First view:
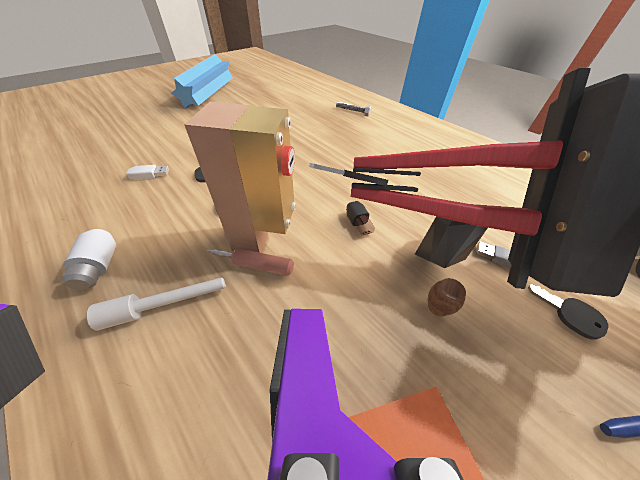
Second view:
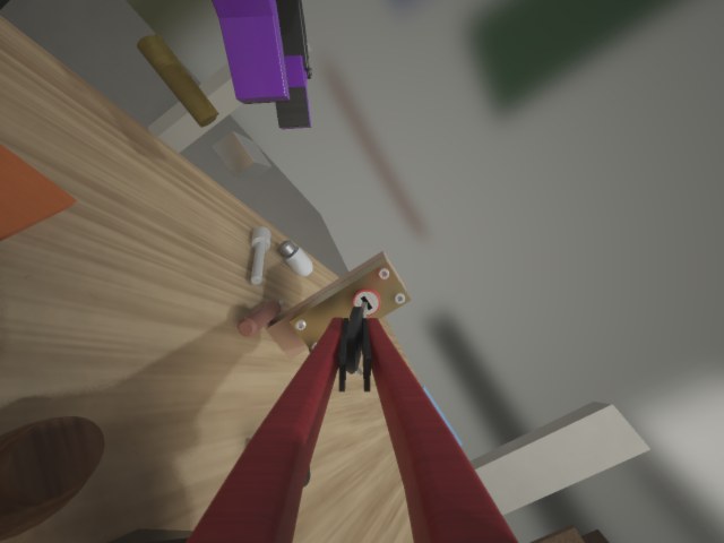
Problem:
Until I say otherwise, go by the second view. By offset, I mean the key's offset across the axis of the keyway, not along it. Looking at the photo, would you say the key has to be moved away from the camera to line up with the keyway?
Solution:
Yes

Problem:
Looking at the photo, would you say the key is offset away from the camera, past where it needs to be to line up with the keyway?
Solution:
No

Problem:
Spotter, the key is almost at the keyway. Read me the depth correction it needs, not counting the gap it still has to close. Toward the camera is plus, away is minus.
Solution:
-1.3 mm

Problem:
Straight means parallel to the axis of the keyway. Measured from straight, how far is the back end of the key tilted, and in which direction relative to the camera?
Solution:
3.9°, away from the camera

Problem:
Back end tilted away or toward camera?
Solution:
away

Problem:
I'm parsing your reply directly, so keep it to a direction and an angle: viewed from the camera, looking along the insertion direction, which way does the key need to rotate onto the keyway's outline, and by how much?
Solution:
counterclockwise 33.5°

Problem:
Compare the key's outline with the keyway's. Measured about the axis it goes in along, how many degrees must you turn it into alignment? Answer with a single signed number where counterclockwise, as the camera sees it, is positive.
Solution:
+33.5 degrees

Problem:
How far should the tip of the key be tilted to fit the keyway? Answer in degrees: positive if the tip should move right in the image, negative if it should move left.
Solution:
-6.2°
